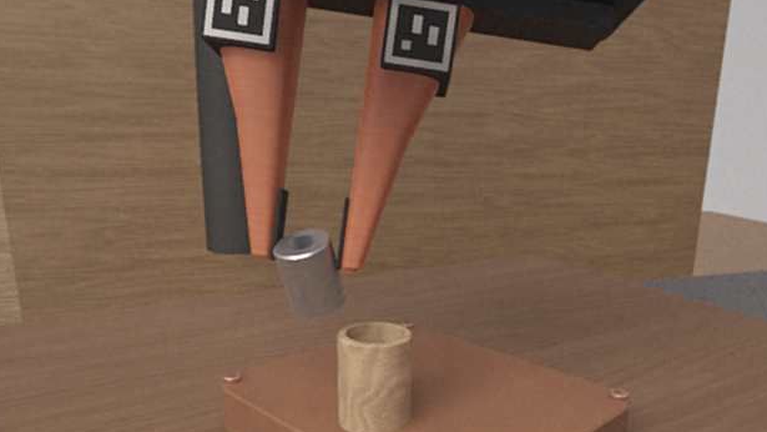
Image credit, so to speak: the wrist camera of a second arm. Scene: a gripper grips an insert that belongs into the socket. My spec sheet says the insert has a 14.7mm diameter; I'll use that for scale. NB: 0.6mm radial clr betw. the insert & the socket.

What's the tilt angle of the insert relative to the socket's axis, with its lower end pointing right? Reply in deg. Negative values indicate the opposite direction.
12
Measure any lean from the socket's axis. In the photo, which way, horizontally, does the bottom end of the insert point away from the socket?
Right
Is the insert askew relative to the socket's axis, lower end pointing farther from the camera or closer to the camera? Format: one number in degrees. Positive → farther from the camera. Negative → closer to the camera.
16
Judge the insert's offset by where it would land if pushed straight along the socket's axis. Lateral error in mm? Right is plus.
-14.7 mm
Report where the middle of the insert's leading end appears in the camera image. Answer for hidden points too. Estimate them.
(319, 302)
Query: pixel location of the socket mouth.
(374, 333)
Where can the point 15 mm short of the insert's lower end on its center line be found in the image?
(304, 253)
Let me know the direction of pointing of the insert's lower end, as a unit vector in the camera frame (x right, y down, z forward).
[0.16, 0.82, 0.55]
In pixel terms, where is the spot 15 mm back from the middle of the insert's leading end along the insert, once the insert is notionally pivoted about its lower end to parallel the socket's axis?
(317, 246)
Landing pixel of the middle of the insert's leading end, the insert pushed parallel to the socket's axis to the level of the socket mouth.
(319, 333)
